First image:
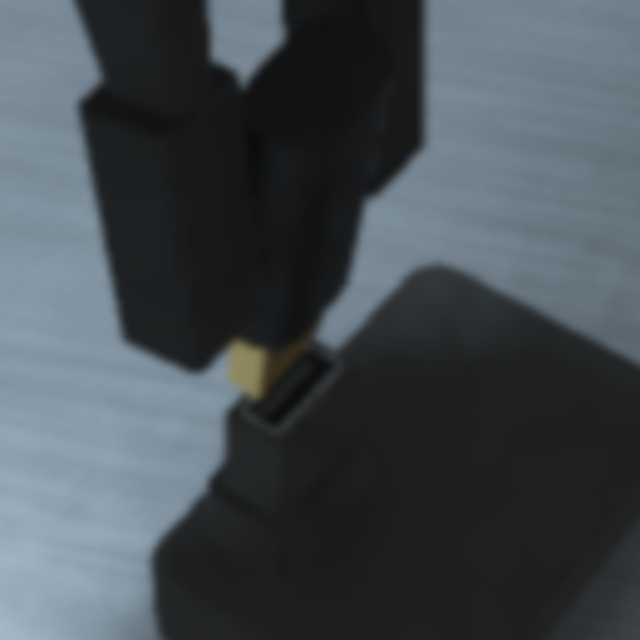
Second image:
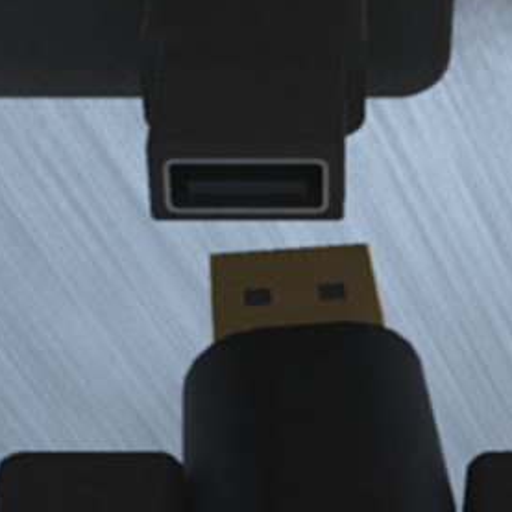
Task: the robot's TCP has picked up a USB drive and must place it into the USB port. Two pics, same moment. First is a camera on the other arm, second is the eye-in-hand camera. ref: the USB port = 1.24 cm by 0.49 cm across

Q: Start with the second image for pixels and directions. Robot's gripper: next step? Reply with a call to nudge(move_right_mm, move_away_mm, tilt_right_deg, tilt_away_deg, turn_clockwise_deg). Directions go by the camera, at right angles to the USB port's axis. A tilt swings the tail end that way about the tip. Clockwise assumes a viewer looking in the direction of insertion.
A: nudge(-3.7, 0.2, -5, 10, 0)
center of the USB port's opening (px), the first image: (292, 387)
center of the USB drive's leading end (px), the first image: (274, 352)
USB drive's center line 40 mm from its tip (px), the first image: (312, 115)
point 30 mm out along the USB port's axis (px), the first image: (299, 190)
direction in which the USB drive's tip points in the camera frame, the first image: [-0.07, 0.36, 0.93]
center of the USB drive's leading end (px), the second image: (289, 271)
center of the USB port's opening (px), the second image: (246, 185)
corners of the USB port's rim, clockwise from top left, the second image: (168, 162), (323, 162), (323, 208), (171, 208)
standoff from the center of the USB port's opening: 9.2 mm
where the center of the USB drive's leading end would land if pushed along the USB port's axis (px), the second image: (292, 185)
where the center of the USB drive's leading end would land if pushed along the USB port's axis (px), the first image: (273, 407)
